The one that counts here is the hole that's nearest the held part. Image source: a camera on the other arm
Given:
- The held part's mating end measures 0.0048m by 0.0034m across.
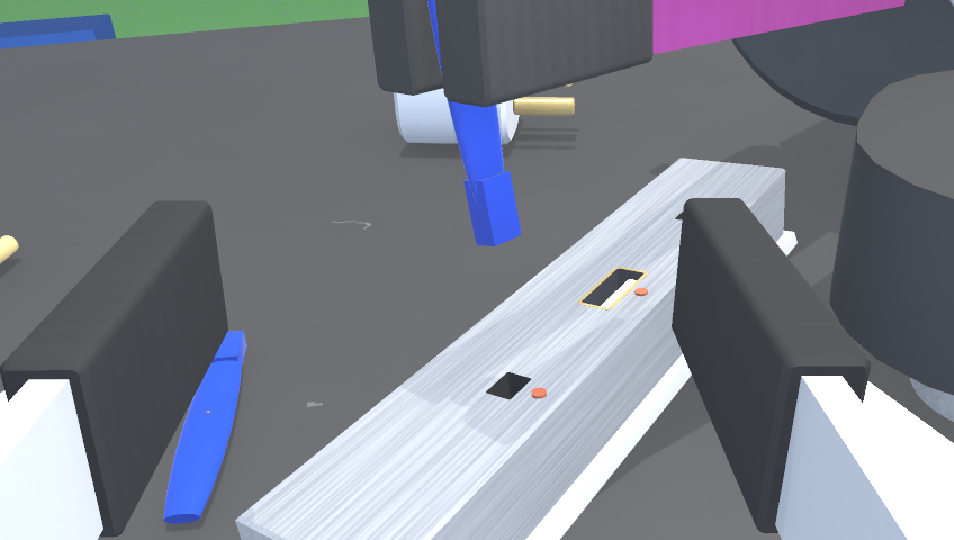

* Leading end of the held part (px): (499, 240)
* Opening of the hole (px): (508, 385)
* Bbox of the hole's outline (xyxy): [485, 371, 532, 400]
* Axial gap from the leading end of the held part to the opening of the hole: 21 mm
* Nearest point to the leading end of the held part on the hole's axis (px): (490, 242)

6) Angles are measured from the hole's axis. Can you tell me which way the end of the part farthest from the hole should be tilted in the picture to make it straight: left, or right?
Right

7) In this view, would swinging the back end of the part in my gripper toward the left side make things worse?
Yes

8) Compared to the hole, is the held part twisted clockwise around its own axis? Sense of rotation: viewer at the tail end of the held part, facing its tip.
Yes

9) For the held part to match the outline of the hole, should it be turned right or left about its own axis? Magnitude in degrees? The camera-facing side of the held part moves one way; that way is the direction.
Right, 9 degrees

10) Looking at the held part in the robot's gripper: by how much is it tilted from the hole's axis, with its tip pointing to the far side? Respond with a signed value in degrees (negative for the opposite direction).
-10

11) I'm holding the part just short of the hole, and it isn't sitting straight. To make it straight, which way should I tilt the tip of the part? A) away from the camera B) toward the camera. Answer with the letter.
A

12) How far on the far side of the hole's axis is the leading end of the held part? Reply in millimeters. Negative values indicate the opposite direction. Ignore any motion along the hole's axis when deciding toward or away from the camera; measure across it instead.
0
